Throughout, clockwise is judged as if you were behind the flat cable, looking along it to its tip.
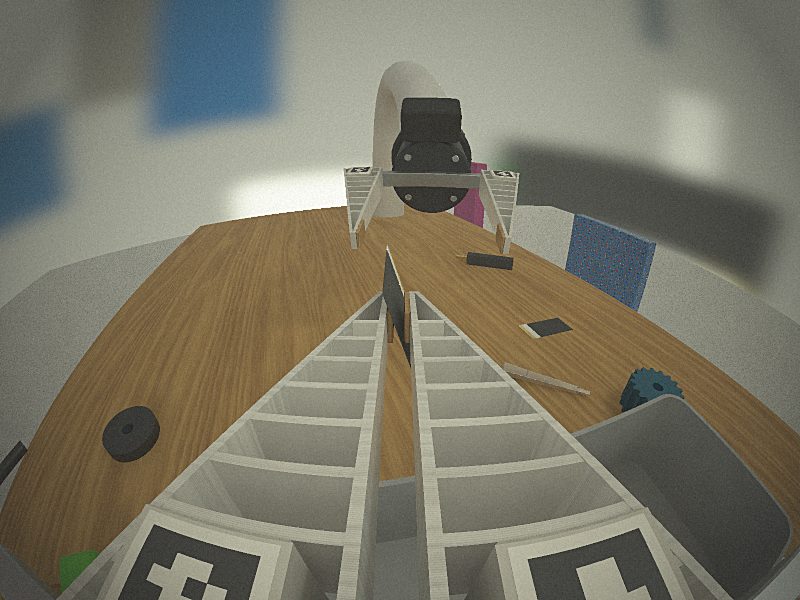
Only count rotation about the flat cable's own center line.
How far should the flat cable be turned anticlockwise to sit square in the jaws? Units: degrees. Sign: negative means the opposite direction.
-18
